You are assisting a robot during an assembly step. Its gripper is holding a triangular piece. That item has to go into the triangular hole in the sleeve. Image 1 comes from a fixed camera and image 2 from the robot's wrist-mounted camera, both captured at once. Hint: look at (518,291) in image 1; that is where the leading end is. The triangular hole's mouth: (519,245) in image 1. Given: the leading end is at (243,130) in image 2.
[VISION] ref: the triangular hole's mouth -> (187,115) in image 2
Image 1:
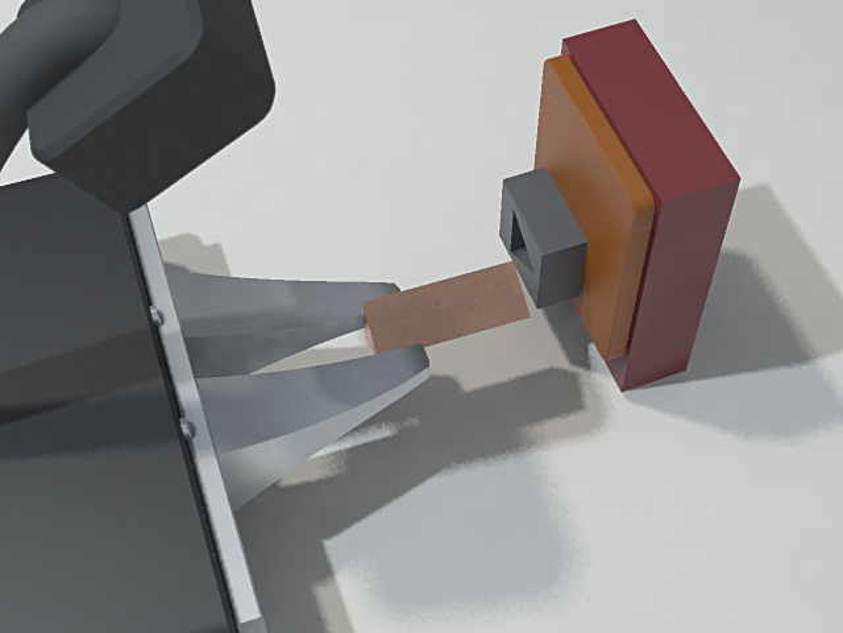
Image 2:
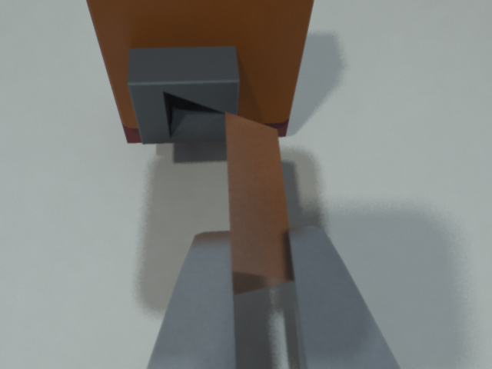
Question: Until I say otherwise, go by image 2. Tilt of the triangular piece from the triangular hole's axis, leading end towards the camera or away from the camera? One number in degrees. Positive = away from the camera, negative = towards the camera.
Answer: 0
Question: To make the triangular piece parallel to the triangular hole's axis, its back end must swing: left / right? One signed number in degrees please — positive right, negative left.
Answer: 2
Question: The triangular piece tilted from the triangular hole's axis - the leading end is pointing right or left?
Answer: Right
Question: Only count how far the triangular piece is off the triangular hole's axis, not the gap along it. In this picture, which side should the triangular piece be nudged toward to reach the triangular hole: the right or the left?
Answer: It should be nudged toward the left.
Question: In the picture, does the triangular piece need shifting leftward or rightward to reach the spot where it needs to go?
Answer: It needs shifting leftward.
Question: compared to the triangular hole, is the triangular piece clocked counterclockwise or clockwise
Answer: counterclockwise
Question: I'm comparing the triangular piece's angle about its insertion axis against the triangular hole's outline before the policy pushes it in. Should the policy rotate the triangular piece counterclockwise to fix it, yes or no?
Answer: No.
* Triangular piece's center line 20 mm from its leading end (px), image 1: (443,312)
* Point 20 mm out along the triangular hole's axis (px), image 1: (447,267)
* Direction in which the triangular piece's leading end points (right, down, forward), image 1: [0.95, -0.27, 0.17]
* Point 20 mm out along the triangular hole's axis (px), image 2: (189,181)
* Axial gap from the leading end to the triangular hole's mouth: 6.2 mm
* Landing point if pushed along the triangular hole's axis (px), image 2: (241,112)
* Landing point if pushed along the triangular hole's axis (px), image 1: (541,284)
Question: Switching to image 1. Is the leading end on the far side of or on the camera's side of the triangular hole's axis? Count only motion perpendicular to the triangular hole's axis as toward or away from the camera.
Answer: Camera's side
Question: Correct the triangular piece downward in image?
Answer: No
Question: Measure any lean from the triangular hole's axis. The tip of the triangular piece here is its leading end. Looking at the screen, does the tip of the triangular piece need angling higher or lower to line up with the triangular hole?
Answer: Higher
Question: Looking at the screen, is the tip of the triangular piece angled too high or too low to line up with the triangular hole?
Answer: Too low
